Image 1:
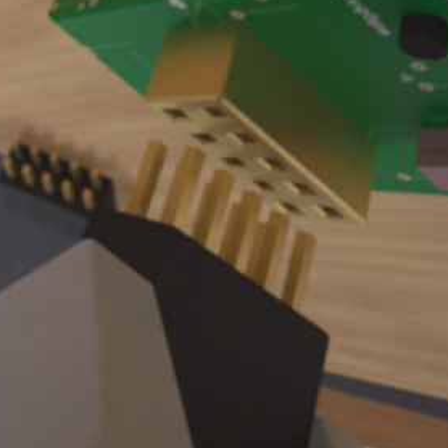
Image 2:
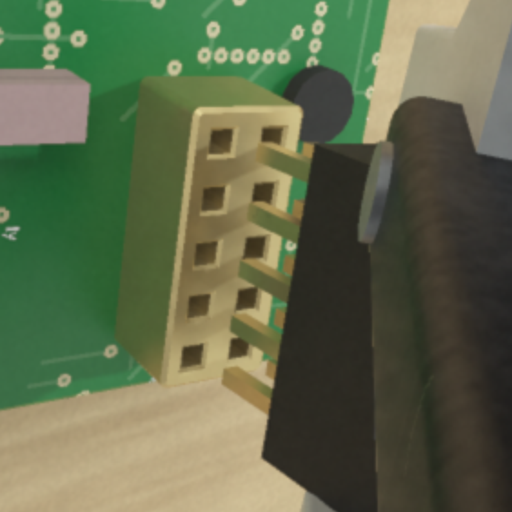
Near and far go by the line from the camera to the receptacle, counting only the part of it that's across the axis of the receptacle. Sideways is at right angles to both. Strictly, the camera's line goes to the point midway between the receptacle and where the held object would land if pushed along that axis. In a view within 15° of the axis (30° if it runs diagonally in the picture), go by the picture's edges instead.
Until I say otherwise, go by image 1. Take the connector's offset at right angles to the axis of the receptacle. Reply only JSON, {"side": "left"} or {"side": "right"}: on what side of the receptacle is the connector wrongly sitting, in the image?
{"side": "left"}
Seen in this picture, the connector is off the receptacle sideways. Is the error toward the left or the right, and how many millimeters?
Toward the left, 1.4 mm
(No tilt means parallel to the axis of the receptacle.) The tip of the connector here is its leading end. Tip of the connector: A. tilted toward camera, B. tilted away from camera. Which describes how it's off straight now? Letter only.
A
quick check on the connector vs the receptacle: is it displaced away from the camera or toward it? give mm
away from the camera, 1.1 mm
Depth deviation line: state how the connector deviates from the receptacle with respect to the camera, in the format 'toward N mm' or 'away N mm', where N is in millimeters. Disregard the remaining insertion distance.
away 1.1 mm
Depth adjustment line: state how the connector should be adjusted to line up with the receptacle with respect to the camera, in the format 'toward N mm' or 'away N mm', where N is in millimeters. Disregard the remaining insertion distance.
toward 1.1 mm
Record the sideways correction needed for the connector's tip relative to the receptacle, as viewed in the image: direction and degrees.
Left, 2°
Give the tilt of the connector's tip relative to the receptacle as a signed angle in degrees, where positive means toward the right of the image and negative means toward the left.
+2°
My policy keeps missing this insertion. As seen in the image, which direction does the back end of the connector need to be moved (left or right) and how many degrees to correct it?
Right, 2 degrees
